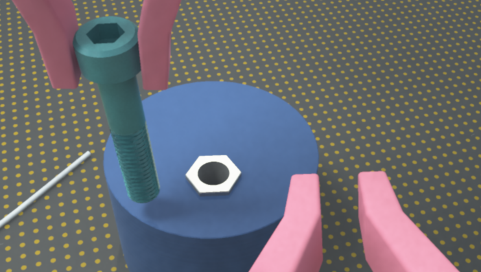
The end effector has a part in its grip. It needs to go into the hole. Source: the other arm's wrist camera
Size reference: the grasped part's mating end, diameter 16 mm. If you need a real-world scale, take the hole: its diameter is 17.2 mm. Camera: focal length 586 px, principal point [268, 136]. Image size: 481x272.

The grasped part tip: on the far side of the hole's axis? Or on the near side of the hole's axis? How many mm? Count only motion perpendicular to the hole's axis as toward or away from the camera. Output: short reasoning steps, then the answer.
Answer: Tip at [144, 191], hole at [213, 173]
Gap along the axis ≈ 12.1 mm
Pushed straight in, it lands at [146, 206]
Its miss has a component of 26.0 px to the near side
Scale that way ≈ 1.5 px/mm
Offset = 26.0 / 1.5 = 17.3 mm
Answer: 17.3 mm to the near side
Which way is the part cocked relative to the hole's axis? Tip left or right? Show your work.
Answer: Tip at [144, 191]
50 mm back along its center line: [126, 117]
If it were straight, that would be at [131, 116]
The difference has a component of 5.6 px left
At about 2.41 px/mm, that's 5.6 / 2.41 = 2.3 mm
Its upper end leans asin(2.3 / 50) = 3° that way, so its tip points right
Answer: Right
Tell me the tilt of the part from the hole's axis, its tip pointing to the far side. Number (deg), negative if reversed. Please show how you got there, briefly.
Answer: Tip at [144, 191]
50 mm back along its center line: [126, 117]
If it were straight, that would be at [131, 116]
The difference has a component of 0.5 px to the near side
At about 1.61 px/mm, that's 0.5 / 1.61 = 0.3 mm
Its upper end leans asin(0.3 / 50) = 0° that way
Answer: 0
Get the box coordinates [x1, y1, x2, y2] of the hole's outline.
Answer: [197, 161, 229, 185]
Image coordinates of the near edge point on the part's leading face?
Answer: [144, 202]
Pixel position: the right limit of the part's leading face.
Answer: [159, 189]
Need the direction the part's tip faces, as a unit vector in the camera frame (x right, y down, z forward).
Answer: [0.00, 0.69, 0.72]
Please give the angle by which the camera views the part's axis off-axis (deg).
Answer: 40
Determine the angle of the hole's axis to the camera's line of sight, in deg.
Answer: 41
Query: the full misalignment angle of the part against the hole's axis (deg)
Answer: 3
